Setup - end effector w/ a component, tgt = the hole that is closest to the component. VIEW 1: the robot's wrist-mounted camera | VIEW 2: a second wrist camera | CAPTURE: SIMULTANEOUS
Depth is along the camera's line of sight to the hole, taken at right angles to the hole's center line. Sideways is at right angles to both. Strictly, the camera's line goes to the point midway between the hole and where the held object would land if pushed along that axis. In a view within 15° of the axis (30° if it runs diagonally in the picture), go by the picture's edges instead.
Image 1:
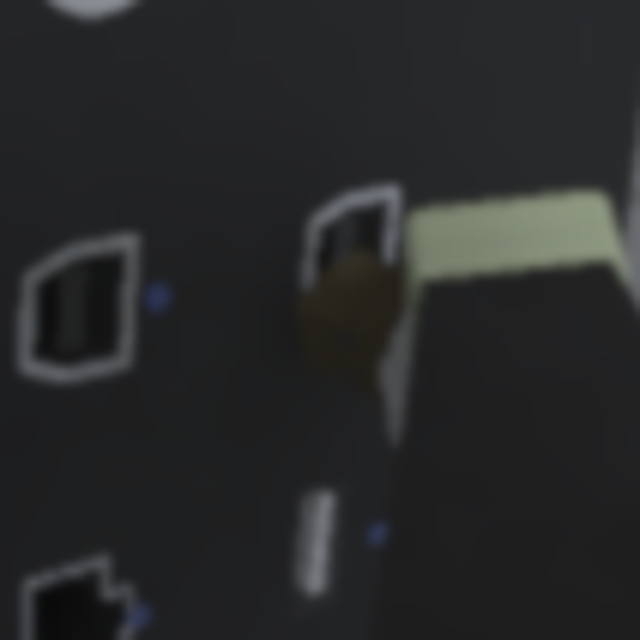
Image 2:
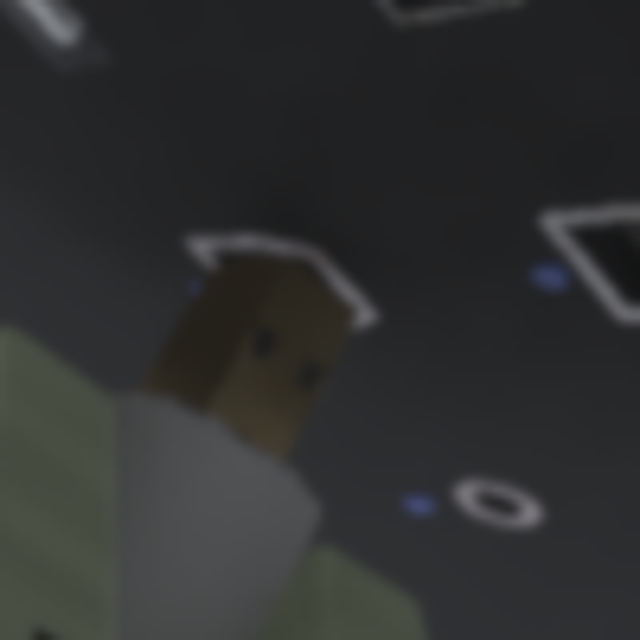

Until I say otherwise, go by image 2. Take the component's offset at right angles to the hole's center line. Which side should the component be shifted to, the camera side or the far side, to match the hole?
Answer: The far side, 5.2 mm.
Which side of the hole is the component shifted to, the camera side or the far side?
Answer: The camera side, 5.2 mm.
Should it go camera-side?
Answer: No.
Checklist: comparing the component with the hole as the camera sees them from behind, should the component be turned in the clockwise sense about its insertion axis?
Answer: Yes
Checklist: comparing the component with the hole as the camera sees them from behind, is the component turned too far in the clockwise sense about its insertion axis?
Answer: No
